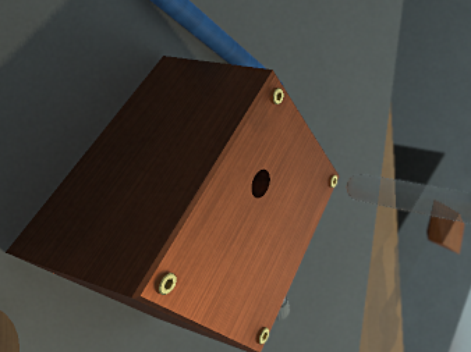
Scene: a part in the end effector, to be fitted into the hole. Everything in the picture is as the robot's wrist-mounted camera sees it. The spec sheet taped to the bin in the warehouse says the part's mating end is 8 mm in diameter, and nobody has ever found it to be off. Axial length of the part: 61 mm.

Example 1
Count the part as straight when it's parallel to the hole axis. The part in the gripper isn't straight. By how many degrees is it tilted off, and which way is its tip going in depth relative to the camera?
6°, tip away from the camera
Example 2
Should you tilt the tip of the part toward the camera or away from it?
toward
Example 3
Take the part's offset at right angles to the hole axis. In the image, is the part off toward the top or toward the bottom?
Top
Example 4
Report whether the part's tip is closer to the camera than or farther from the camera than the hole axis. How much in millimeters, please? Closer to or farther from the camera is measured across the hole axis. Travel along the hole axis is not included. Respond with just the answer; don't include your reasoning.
farther, 8.3 mm
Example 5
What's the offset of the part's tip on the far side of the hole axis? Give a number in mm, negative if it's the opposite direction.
8.3
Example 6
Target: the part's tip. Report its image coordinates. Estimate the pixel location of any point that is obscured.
(348, 185)
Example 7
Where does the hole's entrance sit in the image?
(260, 183)
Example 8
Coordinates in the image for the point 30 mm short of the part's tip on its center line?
(441, 202)
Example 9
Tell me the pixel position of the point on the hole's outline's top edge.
(264, 169)
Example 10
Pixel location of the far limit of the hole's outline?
(269, 185)
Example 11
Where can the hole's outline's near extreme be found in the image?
(252, 182)
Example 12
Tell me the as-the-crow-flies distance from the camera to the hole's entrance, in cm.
15.2 cm
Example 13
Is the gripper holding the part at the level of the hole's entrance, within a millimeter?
no
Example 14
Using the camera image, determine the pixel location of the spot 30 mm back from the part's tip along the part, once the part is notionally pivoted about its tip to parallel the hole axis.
(444, 205)
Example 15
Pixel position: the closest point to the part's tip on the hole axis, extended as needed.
(332, 199)
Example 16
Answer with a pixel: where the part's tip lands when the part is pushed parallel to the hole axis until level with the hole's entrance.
(280, 170)
